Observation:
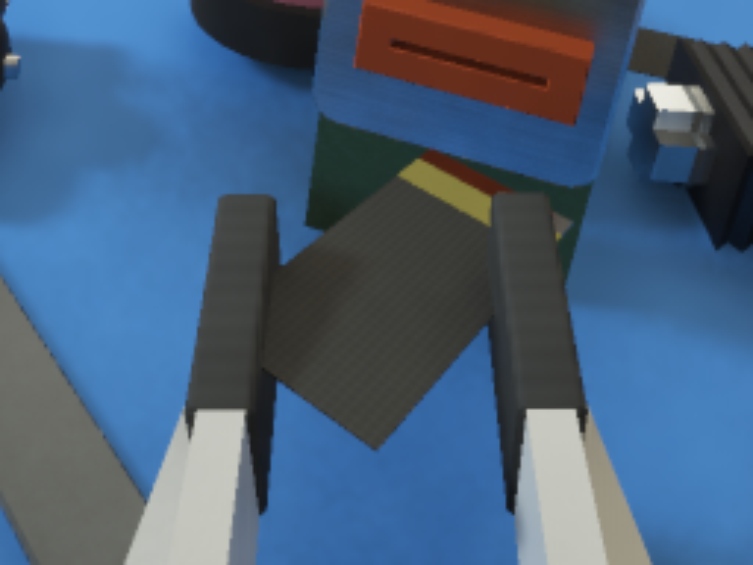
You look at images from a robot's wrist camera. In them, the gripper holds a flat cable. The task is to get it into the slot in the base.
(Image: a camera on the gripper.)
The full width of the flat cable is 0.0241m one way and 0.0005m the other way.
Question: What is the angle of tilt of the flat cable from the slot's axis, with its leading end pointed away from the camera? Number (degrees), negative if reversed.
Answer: +4
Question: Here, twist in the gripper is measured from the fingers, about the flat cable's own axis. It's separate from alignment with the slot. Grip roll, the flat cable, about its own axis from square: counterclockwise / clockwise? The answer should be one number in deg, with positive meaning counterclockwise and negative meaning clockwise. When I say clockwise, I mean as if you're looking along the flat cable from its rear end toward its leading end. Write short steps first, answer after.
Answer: Across its leading end, its midline runs from (434, 150) to (569, 221)
Square in the fingers, that would run from (432, 164) to (571, 207)
So it's rolled about 12° clockwise
=> -12
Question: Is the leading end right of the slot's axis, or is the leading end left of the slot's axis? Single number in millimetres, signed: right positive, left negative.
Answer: +9.6
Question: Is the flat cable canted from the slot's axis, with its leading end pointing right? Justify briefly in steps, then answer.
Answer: Leading end at (499, 184)
50 mm back along its center line: (293, 379)
If it were straight, that would be at (429, 480)
The difference has a component of 159.8 px left
At about 9.39 px/mm, that's 159.8 / 9.39 = 17.0 mm
Its rear end leans asin(17.0 / 50) = 20° that way, so its leading end points right
=> yes
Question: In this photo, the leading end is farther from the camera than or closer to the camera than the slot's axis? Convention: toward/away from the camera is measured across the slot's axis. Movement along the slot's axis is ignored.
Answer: farther
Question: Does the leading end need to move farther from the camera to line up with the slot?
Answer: no
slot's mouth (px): (467, 64)
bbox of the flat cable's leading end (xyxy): [434, 149, 569, 223]
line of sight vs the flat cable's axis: 38°
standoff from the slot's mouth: 12.0 mm
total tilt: 20°
